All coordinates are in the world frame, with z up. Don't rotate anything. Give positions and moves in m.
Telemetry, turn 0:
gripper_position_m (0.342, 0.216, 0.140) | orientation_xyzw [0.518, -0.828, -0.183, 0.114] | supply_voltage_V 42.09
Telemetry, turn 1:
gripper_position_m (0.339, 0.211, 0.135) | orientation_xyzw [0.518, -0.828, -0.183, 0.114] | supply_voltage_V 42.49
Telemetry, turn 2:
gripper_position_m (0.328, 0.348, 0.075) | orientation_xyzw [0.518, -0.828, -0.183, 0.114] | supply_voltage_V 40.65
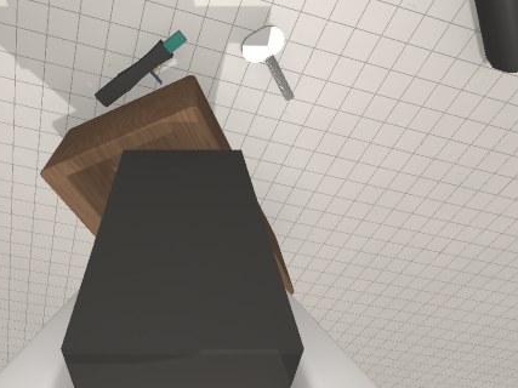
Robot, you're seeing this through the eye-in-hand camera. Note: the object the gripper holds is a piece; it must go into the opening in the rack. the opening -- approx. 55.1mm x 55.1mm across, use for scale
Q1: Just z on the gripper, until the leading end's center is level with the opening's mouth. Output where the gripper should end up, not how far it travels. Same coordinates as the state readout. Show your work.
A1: Now at (0.328, 0.348, 0.075)
Move by (0.000, 0.000, -0.003)
x: 0.328 + 0.000 = 0.328
y: 0.348 + 0.000 = 0.348
z: 0.075 - 0.003 = 0.072
=> (0.328, 0.348, 0.072)
